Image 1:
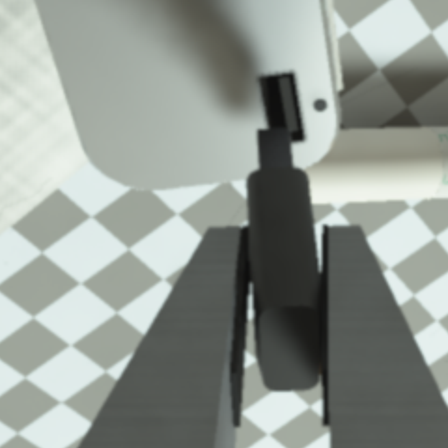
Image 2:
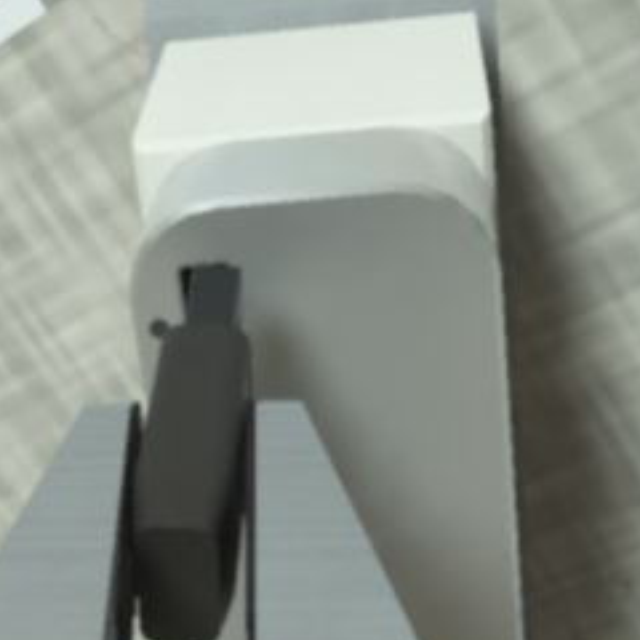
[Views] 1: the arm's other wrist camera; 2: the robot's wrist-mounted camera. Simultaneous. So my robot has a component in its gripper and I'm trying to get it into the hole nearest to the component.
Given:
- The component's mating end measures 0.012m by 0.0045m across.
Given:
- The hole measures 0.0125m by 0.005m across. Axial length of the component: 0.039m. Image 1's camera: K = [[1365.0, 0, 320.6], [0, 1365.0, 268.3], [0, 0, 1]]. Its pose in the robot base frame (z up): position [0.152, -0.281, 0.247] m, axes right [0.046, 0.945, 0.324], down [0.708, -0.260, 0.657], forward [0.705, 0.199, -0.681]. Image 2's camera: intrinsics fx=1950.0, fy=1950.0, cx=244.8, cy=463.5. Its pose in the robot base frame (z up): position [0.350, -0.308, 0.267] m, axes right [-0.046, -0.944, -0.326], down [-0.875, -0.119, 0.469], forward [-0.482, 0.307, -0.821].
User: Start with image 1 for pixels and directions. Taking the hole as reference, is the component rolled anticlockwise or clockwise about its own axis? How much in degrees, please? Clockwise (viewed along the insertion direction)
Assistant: 6° clockwise
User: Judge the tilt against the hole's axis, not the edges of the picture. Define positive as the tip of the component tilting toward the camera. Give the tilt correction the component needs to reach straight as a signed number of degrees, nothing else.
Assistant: 9
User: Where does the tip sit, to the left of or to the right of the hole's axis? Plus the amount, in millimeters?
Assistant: 1.5 mm left
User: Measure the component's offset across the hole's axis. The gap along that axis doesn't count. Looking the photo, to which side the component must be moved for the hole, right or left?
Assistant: Right
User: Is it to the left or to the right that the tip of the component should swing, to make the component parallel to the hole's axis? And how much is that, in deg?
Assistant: 1° right
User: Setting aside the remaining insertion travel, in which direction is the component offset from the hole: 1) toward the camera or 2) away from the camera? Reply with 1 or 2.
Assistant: 2
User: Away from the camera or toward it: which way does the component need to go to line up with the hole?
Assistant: toward
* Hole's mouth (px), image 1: (282, 109)
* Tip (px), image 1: (274, 165)
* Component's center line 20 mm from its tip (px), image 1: (281, 250)
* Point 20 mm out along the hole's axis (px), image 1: (288, 208)
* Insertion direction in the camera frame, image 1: [-0.06, -0.72, 0.69]
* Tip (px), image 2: (219, 318)
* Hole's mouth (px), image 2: (211, 323)
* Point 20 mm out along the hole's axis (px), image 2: (194, 411)
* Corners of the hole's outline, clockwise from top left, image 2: (178, 267), (228, 263), (243, 377), (194, 381)
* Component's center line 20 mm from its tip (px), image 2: (200, 443)
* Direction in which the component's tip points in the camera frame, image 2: [0.07, -0.60, 0.79]
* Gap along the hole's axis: 7.4 mm
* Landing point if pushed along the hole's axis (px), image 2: (225, 288)
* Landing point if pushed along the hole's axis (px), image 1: (272, 130)
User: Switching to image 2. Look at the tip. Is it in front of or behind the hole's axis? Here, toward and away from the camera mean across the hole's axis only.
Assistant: In front
